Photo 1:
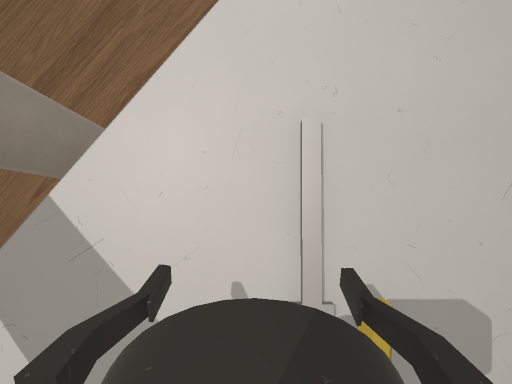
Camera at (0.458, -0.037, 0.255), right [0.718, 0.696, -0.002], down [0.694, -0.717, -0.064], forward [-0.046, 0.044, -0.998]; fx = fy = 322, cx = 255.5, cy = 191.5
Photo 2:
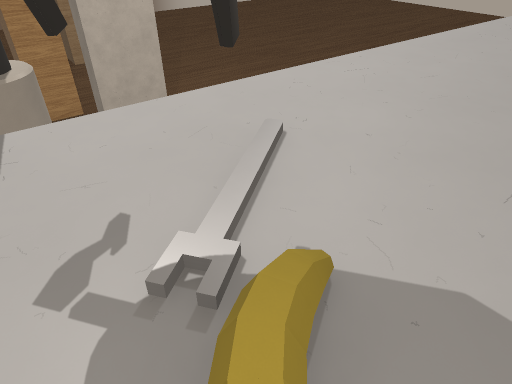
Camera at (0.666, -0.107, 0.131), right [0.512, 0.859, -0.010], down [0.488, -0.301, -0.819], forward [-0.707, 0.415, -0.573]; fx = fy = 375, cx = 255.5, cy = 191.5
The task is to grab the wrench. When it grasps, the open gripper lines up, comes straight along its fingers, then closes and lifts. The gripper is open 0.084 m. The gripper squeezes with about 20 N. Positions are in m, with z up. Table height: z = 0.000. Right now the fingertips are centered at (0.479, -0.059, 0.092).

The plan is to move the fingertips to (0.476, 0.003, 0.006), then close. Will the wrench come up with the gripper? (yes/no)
yes

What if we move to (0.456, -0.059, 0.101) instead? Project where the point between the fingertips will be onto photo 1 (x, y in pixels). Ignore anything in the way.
(220, 244)

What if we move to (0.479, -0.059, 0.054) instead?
(255, 263)

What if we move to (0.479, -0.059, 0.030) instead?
(256, 257)

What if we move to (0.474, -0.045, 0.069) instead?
(267, 242)
